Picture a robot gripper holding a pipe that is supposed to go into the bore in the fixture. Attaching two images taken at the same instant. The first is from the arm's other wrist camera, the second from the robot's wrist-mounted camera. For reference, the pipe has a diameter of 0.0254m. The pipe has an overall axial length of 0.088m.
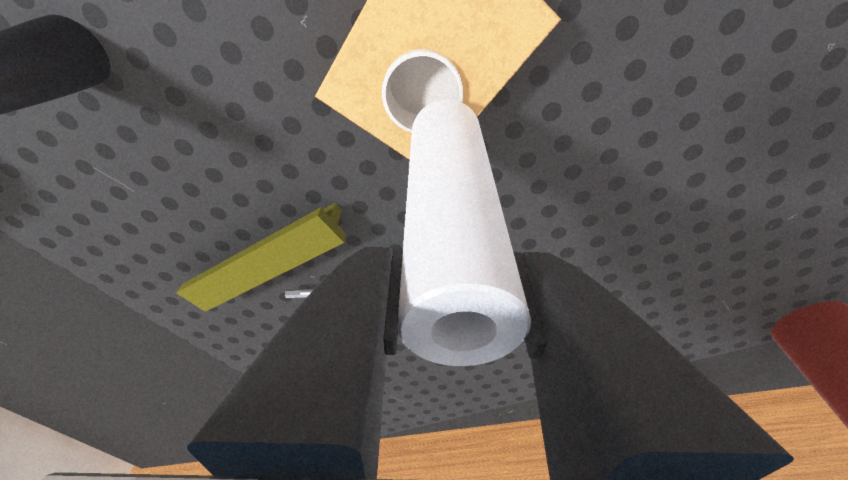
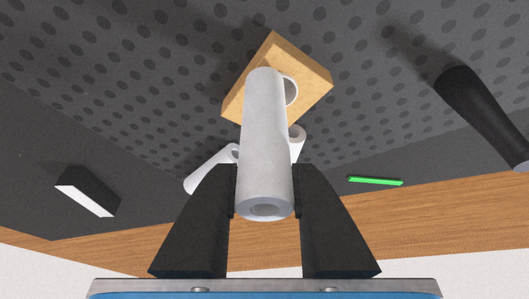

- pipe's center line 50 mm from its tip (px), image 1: [453, 212]
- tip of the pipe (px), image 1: [445, 133]
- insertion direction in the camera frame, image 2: [0.00, -0.77, 0.63]
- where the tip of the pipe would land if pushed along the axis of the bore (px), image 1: [445, 127]
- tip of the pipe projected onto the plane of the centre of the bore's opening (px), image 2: [264, 79]
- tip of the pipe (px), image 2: [264, 84]
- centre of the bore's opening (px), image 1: [422, 96]
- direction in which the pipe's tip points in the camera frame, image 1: [0.01, -0.65, 0.76]
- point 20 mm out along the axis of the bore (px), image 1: [421, 117]

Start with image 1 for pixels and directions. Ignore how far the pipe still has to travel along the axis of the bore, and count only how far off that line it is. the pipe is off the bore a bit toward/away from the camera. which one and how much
away, 12 mm
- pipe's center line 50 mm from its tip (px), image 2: [264, 140]
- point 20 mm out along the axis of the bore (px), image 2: [278, 111]

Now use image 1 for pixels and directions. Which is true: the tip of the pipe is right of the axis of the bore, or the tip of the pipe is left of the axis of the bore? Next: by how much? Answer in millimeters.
right, 8 mm
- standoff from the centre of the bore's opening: 6 mm
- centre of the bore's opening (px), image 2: [277, 93]

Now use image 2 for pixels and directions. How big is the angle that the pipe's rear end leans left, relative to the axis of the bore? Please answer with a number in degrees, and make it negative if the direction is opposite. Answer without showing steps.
0.0

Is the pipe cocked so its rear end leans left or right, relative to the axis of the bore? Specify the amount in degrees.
0.0°
